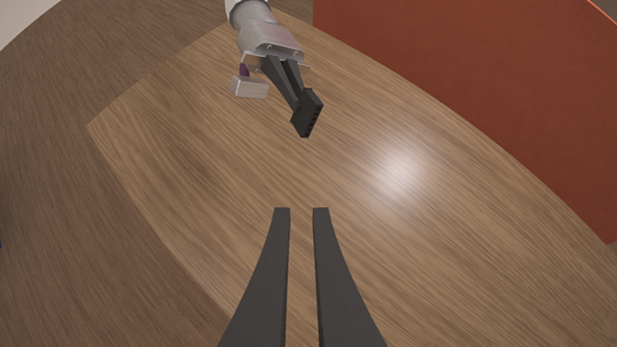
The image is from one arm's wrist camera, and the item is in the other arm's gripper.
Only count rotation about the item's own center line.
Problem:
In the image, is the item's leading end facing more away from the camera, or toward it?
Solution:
Toward
